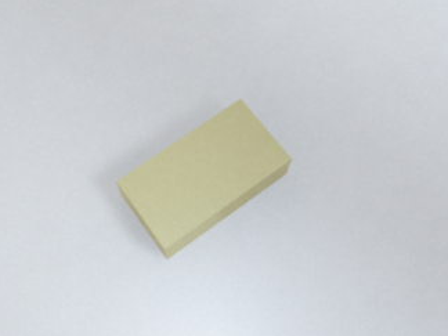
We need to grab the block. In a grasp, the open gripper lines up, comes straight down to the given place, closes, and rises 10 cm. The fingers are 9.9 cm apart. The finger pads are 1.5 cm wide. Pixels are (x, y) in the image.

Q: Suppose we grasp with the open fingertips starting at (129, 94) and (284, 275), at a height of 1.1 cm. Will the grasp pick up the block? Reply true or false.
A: true
